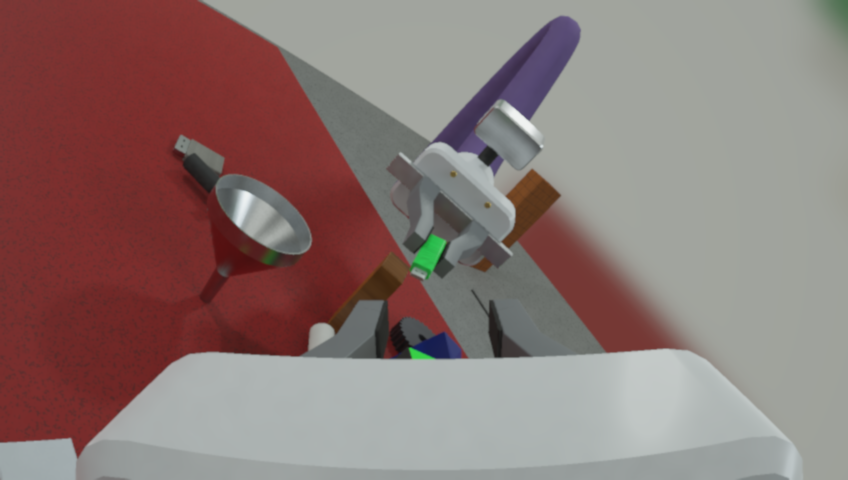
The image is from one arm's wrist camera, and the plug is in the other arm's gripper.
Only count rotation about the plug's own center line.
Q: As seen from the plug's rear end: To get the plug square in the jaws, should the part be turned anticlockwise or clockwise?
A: anticlockwise
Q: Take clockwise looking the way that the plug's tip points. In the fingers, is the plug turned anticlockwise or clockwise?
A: clockwise
